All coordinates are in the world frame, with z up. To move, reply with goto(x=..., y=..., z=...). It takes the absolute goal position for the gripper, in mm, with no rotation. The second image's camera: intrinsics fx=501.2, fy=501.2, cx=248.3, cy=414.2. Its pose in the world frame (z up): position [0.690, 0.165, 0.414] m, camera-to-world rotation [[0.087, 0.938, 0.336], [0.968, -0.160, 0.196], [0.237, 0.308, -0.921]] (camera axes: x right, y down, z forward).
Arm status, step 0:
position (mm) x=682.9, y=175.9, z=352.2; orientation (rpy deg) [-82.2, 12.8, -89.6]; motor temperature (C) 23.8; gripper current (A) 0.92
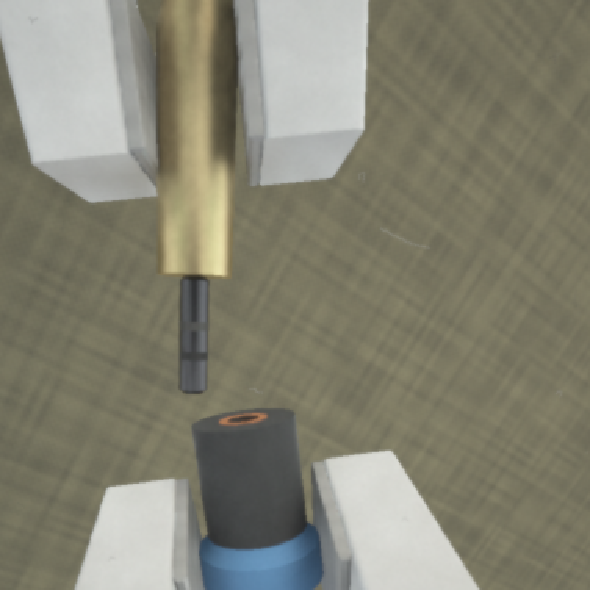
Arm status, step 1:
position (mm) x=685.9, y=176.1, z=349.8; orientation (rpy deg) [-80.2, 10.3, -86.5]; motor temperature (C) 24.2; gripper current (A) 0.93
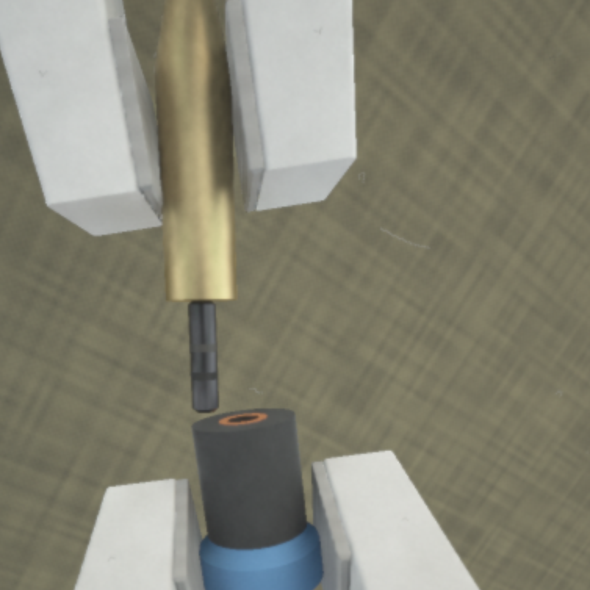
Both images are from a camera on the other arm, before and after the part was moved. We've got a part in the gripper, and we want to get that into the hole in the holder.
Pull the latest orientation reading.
[-80.2, 10.3, -86.5]
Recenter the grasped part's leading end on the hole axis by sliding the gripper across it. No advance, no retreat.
goto(x=685.8, y=180.7, z=350.6)
